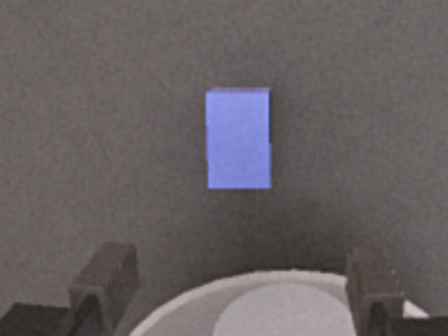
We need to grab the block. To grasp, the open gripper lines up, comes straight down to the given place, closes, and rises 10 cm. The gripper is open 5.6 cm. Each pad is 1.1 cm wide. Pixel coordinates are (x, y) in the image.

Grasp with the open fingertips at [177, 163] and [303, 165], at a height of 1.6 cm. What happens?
It's held firmly, and lifts cleanly.
